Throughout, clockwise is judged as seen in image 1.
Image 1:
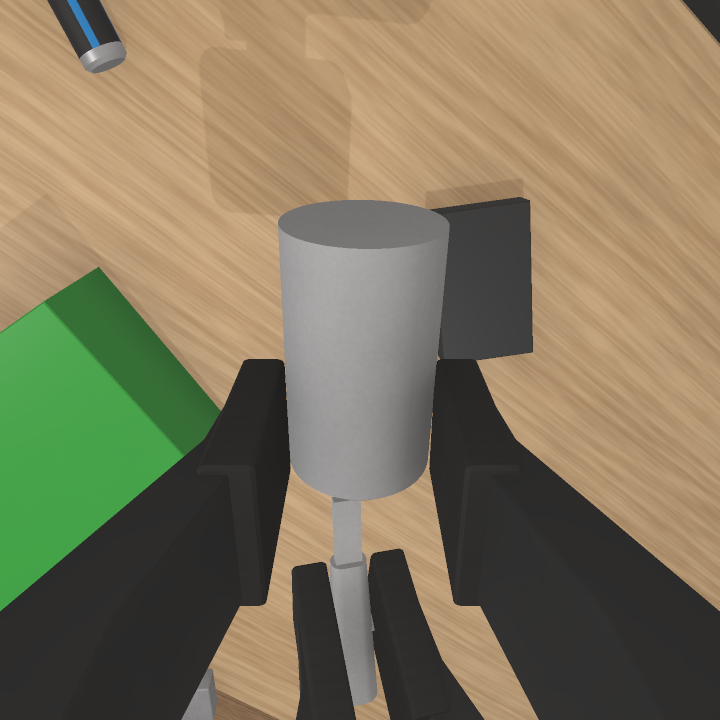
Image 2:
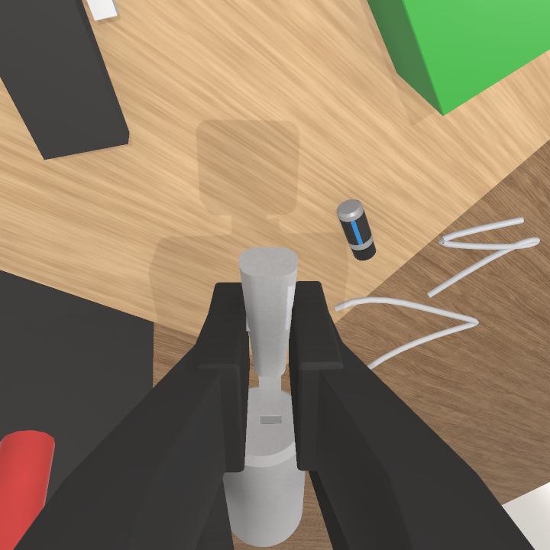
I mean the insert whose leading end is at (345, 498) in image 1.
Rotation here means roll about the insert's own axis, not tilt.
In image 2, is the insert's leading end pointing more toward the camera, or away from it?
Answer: Away
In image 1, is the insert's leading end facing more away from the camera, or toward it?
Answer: Toward
